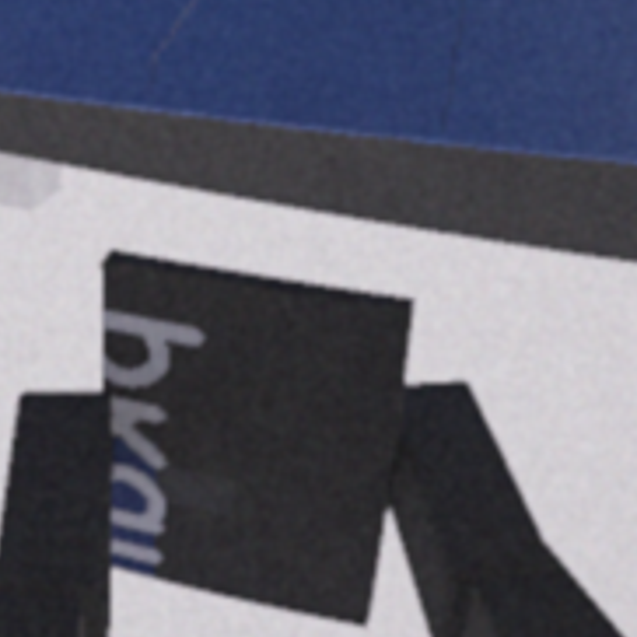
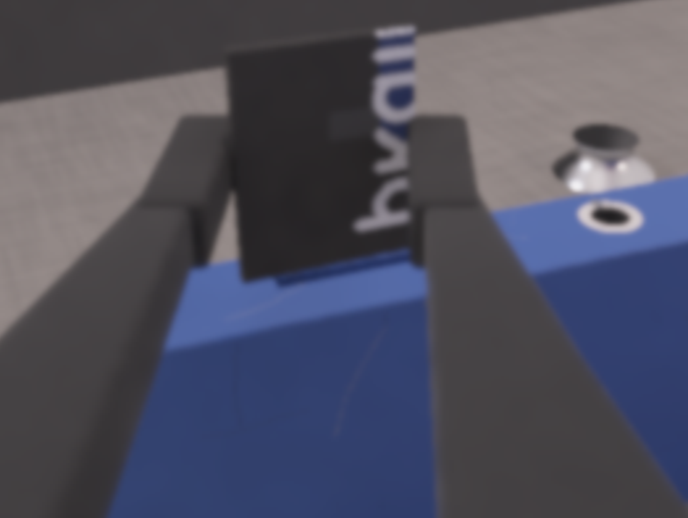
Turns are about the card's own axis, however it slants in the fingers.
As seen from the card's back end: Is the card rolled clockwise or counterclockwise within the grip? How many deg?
Counterclockwise, 22.3°
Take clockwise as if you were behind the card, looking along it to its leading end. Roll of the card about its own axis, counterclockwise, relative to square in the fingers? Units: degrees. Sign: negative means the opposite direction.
22.3
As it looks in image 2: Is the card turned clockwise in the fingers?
No
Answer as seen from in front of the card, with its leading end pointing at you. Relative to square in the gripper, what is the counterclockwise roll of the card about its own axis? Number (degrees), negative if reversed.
-22.3
